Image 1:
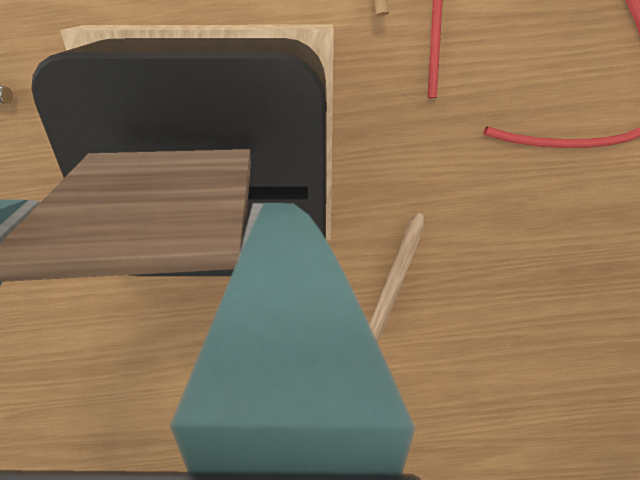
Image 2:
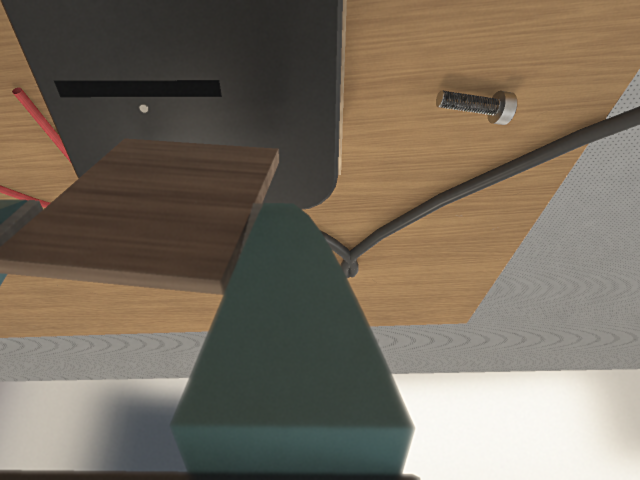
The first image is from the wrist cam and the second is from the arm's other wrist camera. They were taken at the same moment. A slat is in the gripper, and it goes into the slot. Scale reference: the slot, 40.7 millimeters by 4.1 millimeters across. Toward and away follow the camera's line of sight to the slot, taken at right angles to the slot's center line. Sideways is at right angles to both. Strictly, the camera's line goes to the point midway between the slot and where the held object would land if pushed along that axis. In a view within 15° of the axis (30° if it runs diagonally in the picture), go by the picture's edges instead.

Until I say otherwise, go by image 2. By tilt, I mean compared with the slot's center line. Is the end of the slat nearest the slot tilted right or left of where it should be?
right
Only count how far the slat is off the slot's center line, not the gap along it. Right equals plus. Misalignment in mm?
14.6 mm
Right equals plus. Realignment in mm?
-14.6 mm
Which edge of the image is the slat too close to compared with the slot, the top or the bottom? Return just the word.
bottom
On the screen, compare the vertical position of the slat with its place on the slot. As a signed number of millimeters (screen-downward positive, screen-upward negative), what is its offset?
+13.4 mm
